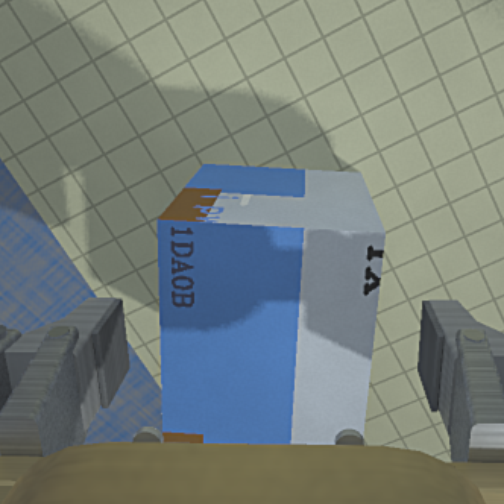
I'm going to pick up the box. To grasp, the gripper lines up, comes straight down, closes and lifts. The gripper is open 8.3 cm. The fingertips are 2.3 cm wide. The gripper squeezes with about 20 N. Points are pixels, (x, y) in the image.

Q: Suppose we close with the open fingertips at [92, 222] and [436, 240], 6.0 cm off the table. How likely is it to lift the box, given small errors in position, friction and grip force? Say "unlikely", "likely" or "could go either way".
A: unlikely
